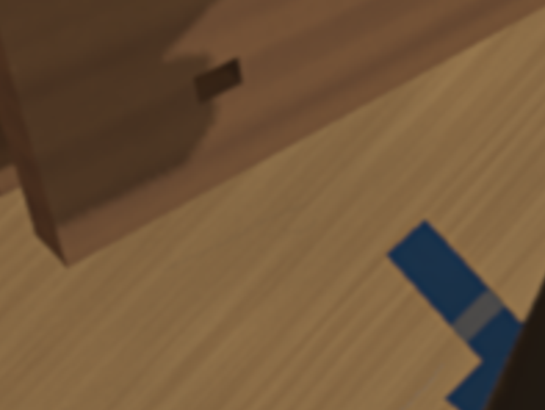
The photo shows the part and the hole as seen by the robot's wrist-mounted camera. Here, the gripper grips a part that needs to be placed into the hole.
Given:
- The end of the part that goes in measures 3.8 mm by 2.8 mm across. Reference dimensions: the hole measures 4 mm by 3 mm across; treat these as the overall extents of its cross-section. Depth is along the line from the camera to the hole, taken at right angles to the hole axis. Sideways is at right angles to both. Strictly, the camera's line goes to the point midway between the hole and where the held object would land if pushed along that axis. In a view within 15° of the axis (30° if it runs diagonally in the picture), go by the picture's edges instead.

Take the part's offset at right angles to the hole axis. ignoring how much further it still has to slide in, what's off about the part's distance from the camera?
it's too far

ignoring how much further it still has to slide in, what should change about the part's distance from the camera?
make it closer

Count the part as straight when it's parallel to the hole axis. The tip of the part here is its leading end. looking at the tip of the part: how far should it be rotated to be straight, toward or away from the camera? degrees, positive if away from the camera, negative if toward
+19.6°

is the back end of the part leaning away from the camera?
yes

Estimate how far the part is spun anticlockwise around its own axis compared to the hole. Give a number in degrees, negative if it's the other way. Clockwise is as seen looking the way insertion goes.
+27.5

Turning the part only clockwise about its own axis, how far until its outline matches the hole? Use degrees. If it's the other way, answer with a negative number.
+27.5

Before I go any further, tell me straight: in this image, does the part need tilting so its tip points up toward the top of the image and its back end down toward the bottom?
No

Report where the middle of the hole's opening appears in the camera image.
[218, 80]

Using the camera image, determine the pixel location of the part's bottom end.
[408, 239]

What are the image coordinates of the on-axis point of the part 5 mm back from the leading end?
[451, 286]

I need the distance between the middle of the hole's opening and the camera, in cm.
12.2 cm

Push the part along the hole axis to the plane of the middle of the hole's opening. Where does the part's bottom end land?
[230, 94]

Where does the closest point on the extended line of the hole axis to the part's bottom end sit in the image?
[398, 226]

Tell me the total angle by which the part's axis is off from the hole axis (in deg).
21.0
